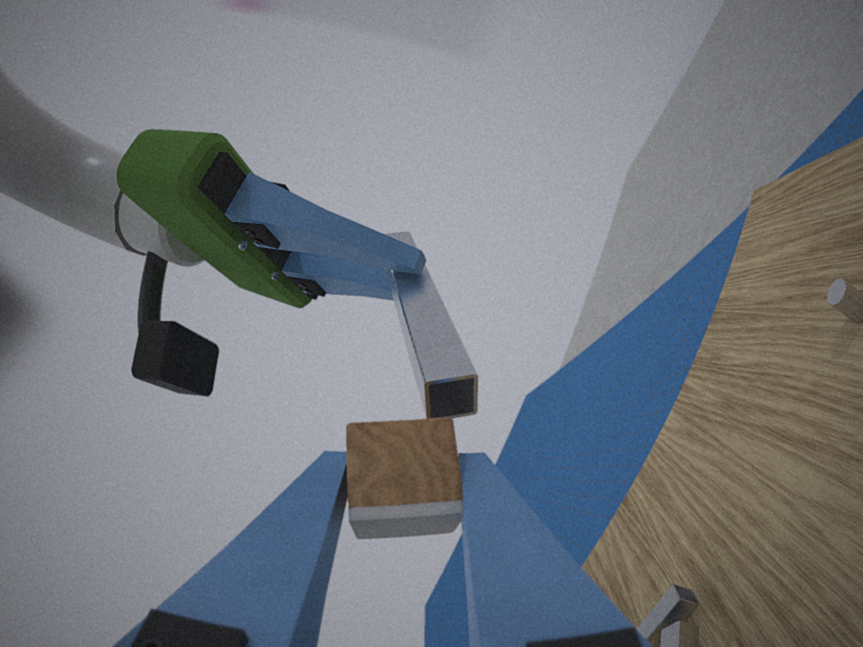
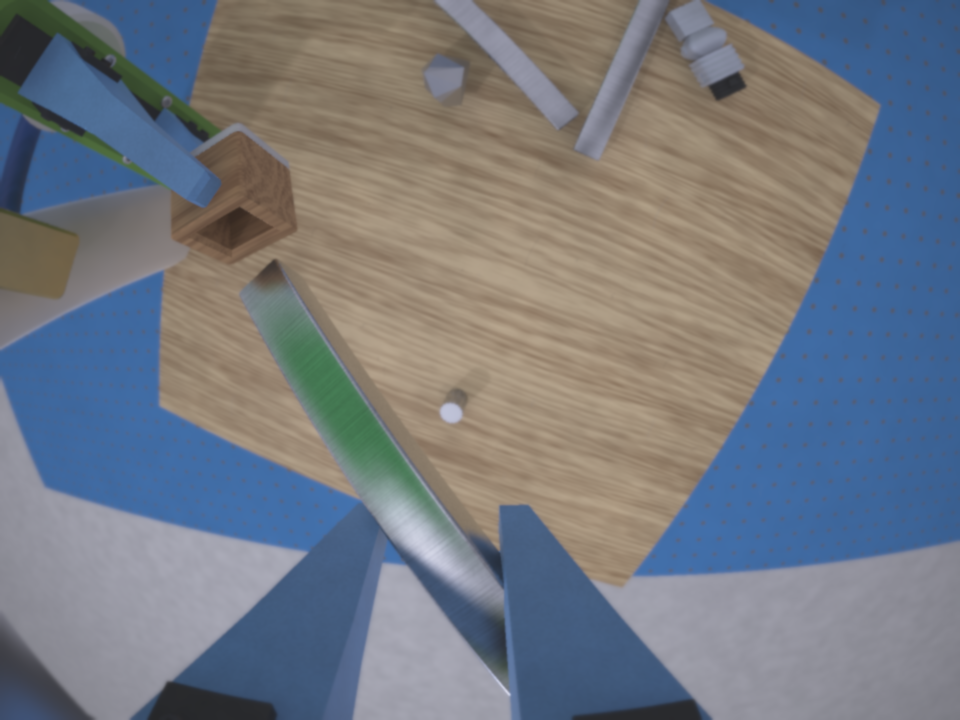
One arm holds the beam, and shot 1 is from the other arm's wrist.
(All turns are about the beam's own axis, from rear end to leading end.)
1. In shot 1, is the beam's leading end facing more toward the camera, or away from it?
Toward
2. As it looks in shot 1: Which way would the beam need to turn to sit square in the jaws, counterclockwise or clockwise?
Counterclockwise
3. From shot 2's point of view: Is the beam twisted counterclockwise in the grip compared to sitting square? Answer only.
Yes
